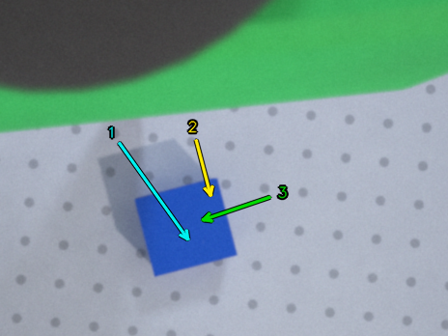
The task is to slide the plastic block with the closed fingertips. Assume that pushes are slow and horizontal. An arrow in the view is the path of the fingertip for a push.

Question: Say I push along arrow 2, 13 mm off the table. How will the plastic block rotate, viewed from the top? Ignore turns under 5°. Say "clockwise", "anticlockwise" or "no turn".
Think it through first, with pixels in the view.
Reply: The push goes from (196, 140) to (210, 195).
In the view, it goes mostly down.
The center of mass is at (184, 225).
The push's line passes right of the center of mass.
Pushing down, right of the center of mass, turns it clockwise.
Answer: clockwise
